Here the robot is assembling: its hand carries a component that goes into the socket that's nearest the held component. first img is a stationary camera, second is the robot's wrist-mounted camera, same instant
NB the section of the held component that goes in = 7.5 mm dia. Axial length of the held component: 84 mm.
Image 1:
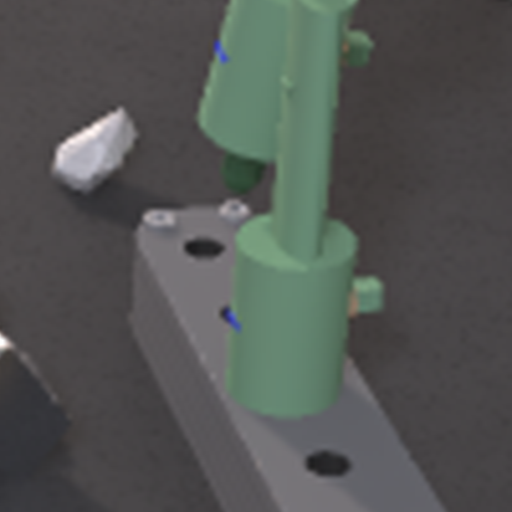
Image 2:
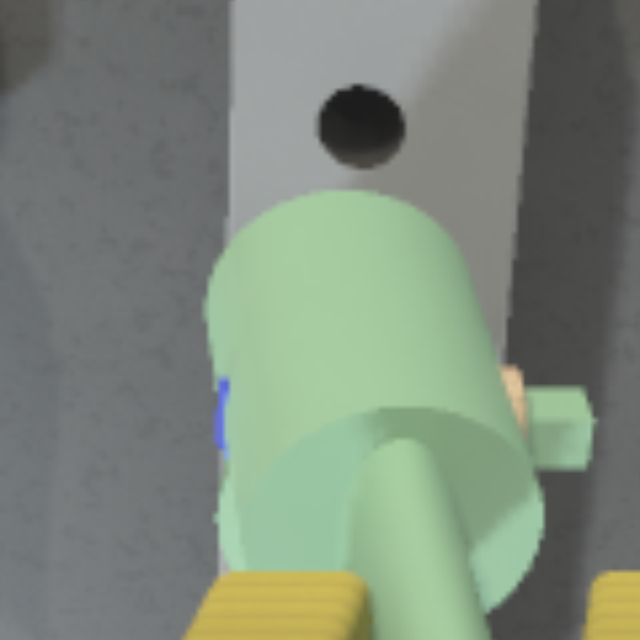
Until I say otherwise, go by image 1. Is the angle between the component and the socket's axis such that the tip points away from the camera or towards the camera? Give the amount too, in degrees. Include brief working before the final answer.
If it were straight, the component would be seen about 63° from end-on
It's seen about 59° from end-on
Its tail end leans 63 - 59 = 4° towards the camera, so its tip points away from the camera
Final answer: 4 degrees away
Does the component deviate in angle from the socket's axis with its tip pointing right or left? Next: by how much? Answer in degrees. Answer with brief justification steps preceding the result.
Tip at [237, 185]
30 mm back along its center line: [283, 34]
If it were straight, that would be at [249, 24]
The difference has a component of 33.8 px right
At about 6.0 px/mm, that's 33.8 / 6.0 = 5.6 mm
Its tail end leans asin(5.6 / 30) = 11° that way, so its tip points left
Final answer: 11 degrees left
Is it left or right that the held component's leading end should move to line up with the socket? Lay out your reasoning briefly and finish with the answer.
Tip at [237, 185], socket at [241, 314]
Gap along the axis ≈ 26.1 mm
Pushed straight in, it lands at [228, 314]
Its miss has a component of 13.8 px left
Scale that way ≈ 5.54 px/mm
Offset = 13.8 / 5.54 = 2.5 mm
Final answer: Right
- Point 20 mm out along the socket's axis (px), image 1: [249, 216]
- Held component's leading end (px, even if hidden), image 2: [322, 231]
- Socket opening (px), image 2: [361, 127]
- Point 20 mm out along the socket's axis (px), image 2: [356, 210]
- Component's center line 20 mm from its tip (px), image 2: [355, 367]
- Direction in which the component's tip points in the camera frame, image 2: [-0.26, -0.63, 0.73]
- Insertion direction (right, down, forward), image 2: [-0.12, -0.53, 0.84]
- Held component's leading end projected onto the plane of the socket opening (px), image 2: [333, 120]
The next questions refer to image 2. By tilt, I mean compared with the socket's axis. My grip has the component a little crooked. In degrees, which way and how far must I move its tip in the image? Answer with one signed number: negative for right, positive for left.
-9°
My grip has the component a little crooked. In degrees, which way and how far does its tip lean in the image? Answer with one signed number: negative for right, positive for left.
9°
